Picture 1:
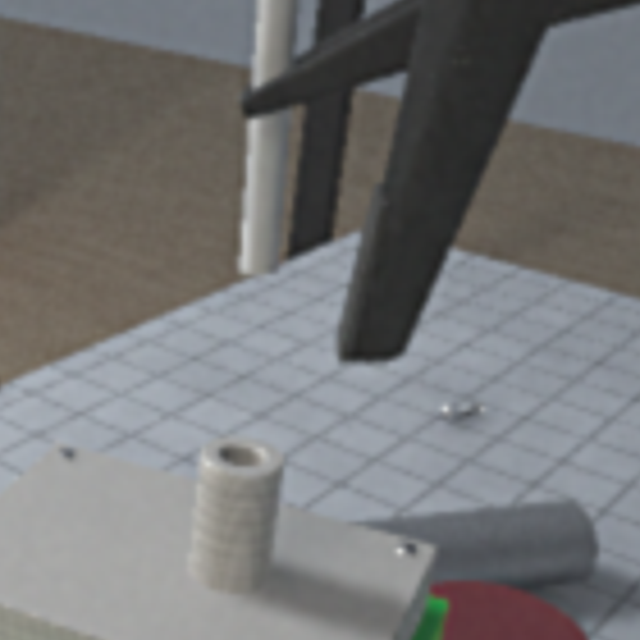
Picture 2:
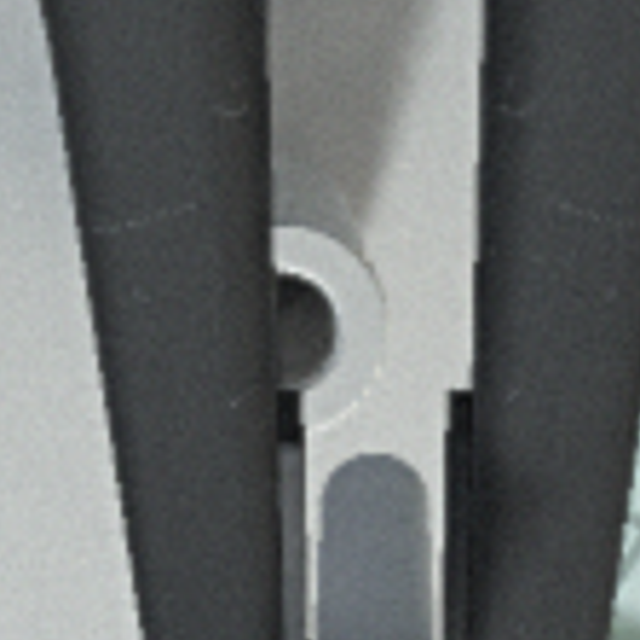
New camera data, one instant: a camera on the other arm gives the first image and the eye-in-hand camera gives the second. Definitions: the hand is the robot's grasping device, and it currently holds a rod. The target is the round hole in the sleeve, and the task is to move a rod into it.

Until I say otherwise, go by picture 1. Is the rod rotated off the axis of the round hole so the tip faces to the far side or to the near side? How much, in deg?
near side, 5°
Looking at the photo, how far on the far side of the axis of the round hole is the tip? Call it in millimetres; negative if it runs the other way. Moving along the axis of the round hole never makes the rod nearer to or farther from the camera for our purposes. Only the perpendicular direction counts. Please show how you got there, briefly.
Picture 1: tip at (259, 270), round hole at (242, 455)
Picture 2: tip at (374, 505), round hole at (280, 331)
Let g be the gap along the axis, d the offset away from picture 1's camera, and s the offset to the right in picture 1
s ≈ -1.0 mm
In picture 1 it looks 34.4 mm out along the axis: 0.88 g + 0.47 d = 34.4
In picture 2 it looks 3.1 mm across the axis (right is positive): -0.97 d + 0.23 s = 3.1
Solving: g = 40.9 mm, d = -3.4 mm
Answer: -3.4
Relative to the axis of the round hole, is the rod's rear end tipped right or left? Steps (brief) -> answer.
Tip at (259, 270)
30 mm back along its center line: (271, 107)
If it were straight, that would be at (277, 110)
The difference has a component of 6.6 px left
At about 5.71 px/mm, that's 6.6 / 5.71 = 1.2 mm
Its rear end leans asin(1.2 / 30) = 2° that way, so its tip points right
Answer: left
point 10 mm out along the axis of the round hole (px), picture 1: (248, 410)
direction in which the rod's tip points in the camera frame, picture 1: [-0.02, 0.94, 0.34]
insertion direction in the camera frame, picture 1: [-0.04, 0.90, 0.43]
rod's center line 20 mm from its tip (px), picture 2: (375, 624)
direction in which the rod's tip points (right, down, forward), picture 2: [0.01, -0.44, 0.90]
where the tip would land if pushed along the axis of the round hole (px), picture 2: (324, 342)
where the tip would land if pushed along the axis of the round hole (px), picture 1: (237, 462)
